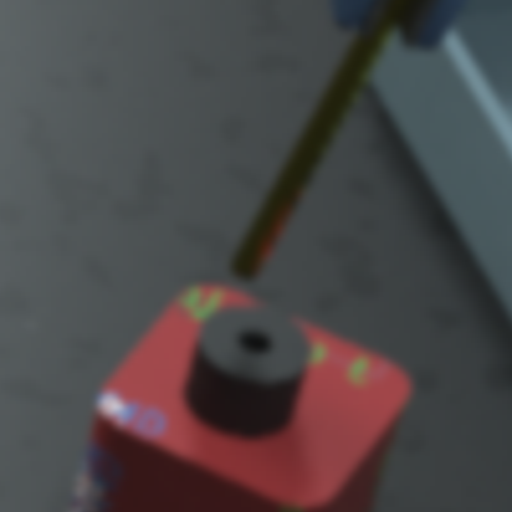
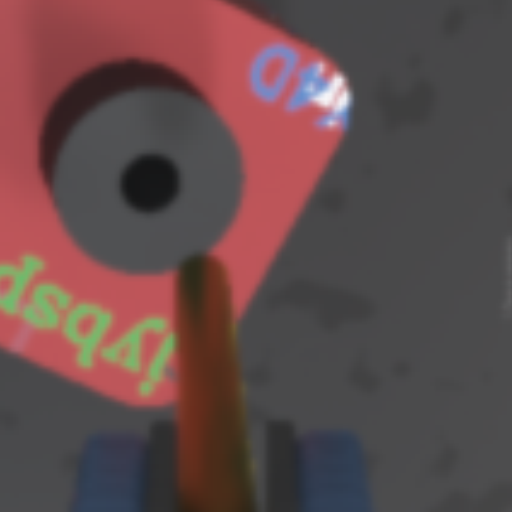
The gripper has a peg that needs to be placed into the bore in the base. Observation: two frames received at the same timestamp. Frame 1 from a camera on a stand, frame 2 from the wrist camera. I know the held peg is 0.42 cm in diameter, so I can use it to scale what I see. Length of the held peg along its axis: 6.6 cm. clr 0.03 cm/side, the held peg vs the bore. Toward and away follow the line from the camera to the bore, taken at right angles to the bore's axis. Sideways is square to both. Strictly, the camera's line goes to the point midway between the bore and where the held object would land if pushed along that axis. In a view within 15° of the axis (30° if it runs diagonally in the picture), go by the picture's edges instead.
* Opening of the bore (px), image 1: [255, 341]
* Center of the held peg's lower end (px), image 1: [243, 269]
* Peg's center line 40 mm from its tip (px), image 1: [361, 57]
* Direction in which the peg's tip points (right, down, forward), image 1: [-0.21, 0.64, 0.74]
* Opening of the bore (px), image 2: [150, 183]
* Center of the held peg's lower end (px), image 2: [202, 280]
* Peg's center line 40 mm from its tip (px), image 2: [214, 465]
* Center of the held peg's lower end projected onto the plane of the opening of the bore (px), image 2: [184, 250]
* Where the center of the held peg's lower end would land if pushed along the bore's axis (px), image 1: [231, 311]
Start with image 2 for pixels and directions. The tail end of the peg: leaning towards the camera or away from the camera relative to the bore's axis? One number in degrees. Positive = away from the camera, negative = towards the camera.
-8
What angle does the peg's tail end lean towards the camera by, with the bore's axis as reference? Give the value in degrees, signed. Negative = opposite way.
8
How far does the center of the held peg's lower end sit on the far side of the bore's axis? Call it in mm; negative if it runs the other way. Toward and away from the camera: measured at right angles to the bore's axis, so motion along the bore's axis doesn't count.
6.2
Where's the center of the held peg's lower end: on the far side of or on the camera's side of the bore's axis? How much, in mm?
Far side, 6.2 mm
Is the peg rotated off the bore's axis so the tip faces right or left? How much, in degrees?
Right, 6°
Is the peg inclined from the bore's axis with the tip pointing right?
Yes
